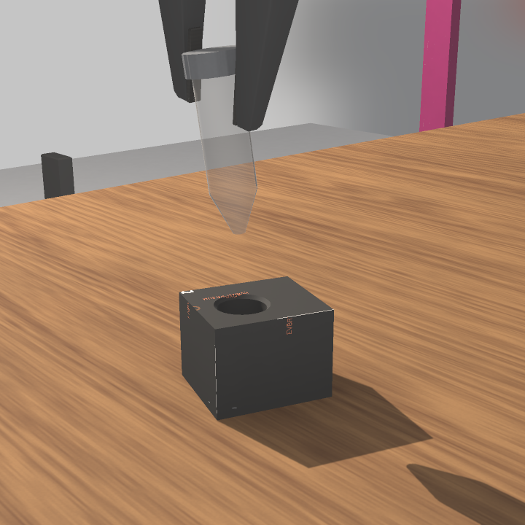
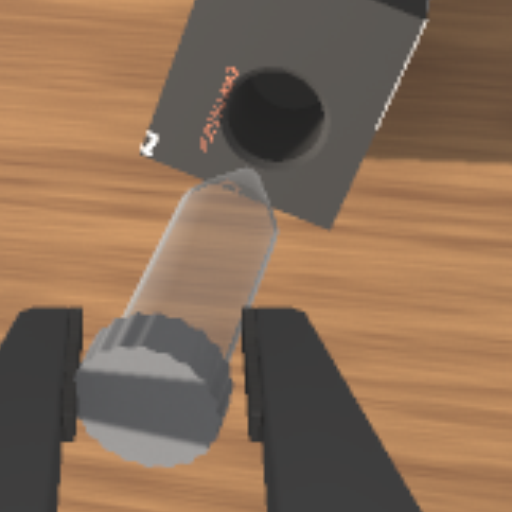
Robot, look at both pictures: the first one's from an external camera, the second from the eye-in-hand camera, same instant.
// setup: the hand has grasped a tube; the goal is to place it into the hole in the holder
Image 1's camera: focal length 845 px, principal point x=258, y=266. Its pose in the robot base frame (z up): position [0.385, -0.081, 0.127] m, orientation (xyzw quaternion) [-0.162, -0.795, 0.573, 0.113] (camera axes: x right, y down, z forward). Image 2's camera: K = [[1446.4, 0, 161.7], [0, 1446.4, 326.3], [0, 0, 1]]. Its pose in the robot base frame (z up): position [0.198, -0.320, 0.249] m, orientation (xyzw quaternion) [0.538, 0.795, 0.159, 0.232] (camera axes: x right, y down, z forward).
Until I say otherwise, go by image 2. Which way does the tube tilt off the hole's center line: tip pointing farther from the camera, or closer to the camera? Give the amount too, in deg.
closer, 7°
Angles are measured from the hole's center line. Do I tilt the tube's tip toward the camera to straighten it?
No.
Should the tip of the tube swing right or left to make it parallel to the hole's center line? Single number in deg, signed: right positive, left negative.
-2
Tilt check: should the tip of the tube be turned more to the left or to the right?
left
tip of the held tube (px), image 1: x=239, y=232
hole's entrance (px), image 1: x=242, y=304
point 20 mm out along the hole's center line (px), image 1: x=241, y=243
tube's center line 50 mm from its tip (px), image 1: x=216, y=69
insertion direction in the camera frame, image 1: [0.01, 0.95, 0.32]
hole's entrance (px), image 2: x=274, y=119
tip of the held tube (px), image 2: x=247, y=178
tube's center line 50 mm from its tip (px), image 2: x=157, y=380
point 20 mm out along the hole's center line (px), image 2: x=257, y=170
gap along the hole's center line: 23.4 mm
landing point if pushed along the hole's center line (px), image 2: x=268, y=119
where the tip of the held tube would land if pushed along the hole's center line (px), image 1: x=240, y=303
